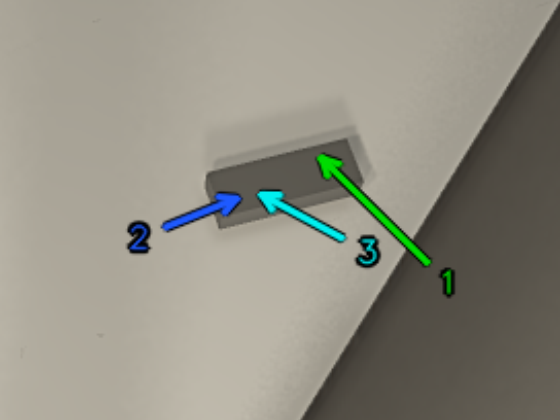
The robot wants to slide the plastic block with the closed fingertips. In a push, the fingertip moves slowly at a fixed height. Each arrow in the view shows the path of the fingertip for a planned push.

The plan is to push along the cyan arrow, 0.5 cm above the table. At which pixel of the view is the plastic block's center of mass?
[283, 183]

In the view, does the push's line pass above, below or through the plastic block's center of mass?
Below it

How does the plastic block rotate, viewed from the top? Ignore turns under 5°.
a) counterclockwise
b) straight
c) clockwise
c
